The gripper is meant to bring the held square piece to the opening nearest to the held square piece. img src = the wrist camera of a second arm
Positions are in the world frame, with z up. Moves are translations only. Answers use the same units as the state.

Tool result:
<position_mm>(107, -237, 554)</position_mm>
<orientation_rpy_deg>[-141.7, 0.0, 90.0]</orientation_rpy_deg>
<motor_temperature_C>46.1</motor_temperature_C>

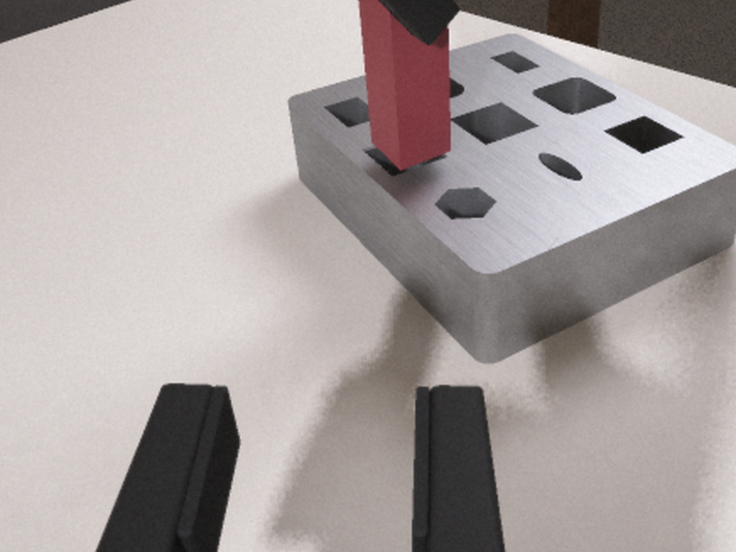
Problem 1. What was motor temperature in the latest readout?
46.1 C
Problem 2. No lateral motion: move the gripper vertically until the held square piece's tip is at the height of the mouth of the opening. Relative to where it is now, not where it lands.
(0, 0, -6)
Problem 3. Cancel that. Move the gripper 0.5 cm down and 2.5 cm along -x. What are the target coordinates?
(82, -237, 549)
